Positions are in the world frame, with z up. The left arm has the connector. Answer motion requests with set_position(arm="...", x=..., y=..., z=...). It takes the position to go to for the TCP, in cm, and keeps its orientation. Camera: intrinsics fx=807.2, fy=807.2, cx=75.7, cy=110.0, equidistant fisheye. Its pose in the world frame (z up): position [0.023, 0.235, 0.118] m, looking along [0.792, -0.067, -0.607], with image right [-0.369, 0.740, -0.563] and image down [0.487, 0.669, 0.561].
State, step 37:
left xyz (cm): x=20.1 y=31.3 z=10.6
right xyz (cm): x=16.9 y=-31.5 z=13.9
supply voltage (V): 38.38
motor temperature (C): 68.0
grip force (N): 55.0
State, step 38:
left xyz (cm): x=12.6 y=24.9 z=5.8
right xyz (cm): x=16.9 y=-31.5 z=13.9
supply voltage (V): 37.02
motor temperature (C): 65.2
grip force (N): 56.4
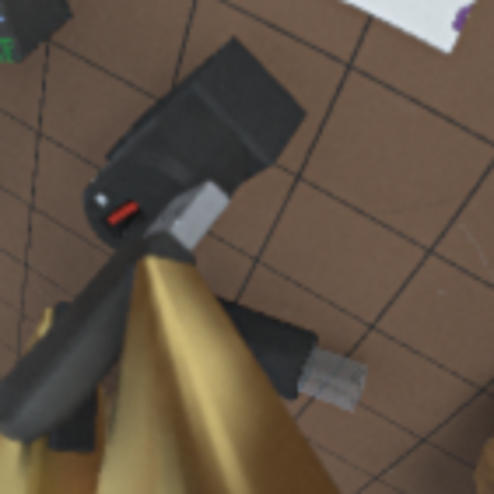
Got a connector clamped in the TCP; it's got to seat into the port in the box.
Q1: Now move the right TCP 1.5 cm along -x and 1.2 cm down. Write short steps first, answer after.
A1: Now at x=16.9 y=-31.5 z=13.9
Move by x=-1.5 y=0.0 z=-1.2
x: 16.9 - 1.5 = 15.4
y: -31.5 + 0.0 = -31.5
z: 13.9 - 1.2 = 12.7
Answer: set_position(arm="right", x=15.4, y=-31.5, z=12.7)
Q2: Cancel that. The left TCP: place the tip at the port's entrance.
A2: set_position(arm="left", x=15.2, y=24.3, z=5.4)
